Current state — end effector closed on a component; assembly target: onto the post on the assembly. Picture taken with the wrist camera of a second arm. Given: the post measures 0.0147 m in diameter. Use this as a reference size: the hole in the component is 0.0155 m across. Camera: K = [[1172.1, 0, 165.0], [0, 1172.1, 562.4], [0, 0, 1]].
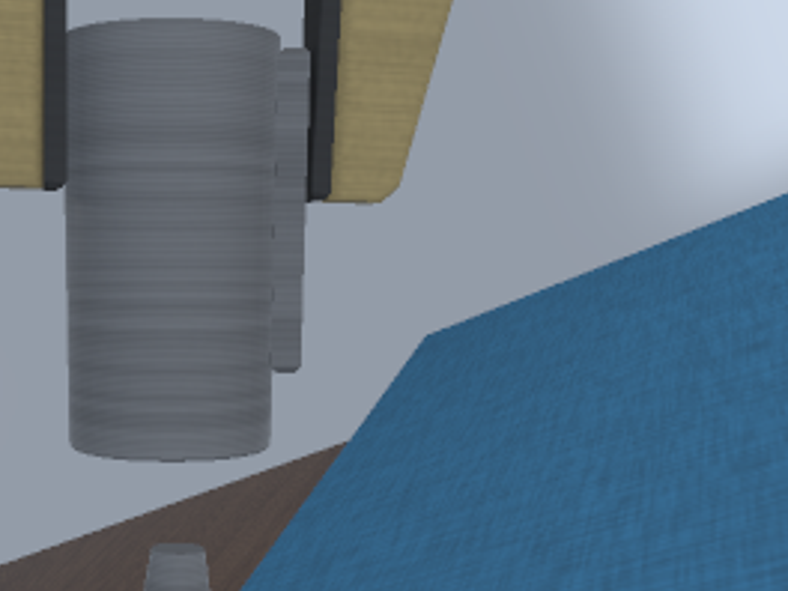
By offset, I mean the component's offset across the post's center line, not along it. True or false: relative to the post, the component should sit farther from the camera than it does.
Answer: False
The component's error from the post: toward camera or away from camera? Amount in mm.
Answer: Away from camera, 7.8 mm.
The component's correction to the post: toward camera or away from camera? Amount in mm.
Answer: Toward camera, 7.8 mm.
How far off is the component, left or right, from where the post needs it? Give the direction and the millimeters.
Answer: 0.9 mm left
